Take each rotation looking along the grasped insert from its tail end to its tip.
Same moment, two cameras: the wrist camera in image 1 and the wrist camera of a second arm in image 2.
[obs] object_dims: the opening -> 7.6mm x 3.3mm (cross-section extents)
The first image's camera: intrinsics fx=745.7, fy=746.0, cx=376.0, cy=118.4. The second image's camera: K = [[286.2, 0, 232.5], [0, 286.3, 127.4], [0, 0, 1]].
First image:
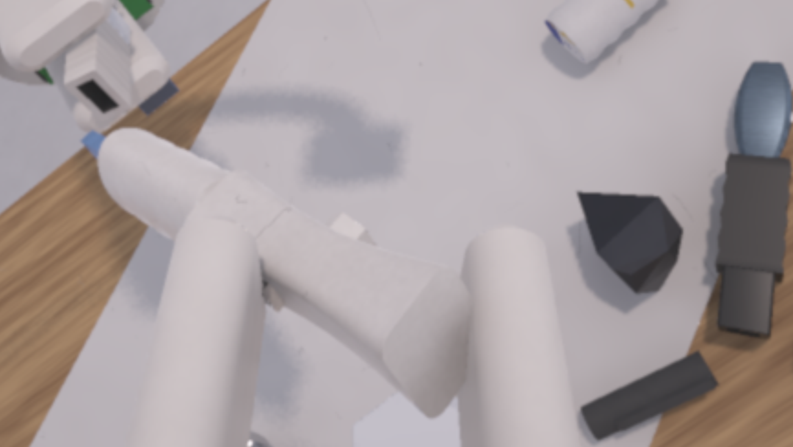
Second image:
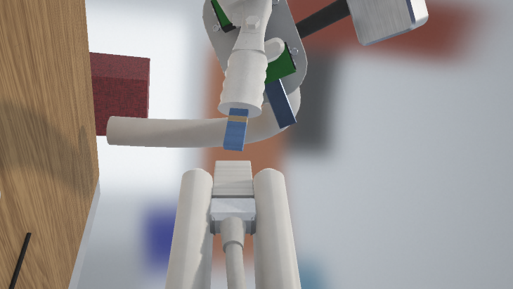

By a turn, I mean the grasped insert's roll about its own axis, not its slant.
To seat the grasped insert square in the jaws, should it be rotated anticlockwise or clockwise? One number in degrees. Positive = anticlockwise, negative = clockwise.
-35.8
